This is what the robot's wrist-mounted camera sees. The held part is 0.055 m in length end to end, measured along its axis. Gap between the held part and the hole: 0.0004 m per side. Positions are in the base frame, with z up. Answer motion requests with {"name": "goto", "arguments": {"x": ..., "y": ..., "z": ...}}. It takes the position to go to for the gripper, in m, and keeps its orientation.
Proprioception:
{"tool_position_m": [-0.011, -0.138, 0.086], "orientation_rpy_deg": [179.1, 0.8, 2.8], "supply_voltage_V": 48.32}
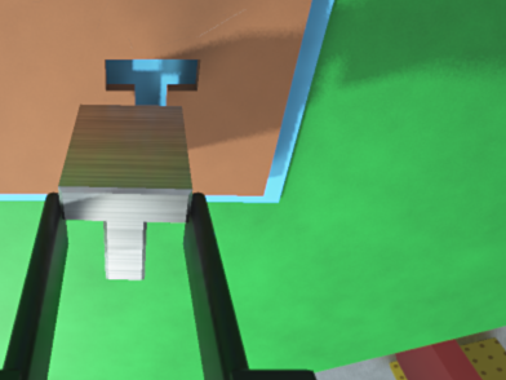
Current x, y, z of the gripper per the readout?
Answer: [-0.011, -0.138, 0.086]
